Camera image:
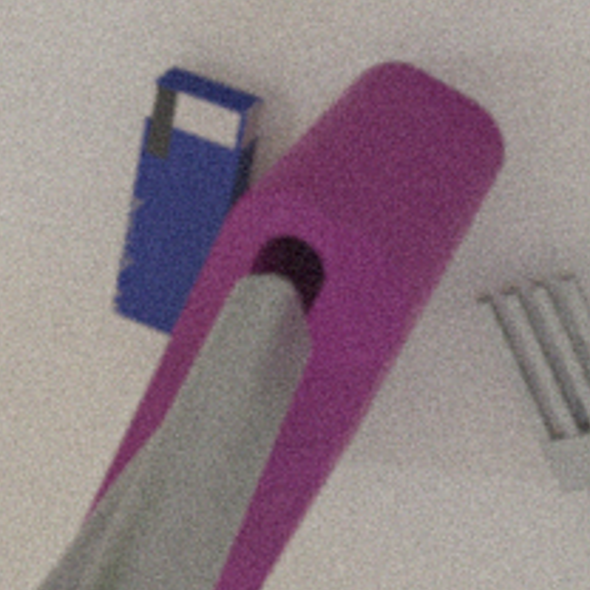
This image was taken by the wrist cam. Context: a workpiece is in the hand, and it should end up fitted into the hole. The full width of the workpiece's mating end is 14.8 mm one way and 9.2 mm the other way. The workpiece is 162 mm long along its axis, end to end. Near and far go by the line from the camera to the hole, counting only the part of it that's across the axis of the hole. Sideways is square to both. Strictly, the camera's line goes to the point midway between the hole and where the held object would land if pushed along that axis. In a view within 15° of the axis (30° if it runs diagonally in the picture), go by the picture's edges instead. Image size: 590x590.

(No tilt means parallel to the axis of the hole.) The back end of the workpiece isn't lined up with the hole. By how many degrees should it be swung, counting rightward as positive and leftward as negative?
-9°

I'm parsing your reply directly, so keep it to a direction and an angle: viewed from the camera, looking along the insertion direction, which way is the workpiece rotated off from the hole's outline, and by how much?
counterclockwise 38°

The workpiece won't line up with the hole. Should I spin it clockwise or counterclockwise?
Spin it 38° clockwise.

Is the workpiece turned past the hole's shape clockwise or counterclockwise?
counterclockwise

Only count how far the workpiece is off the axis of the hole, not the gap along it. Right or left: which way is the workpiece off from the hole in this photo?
It's off to the right.

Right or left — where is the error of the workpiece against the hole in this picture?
Right

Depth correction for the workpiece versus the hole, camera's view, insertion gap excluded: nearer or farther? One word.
farther
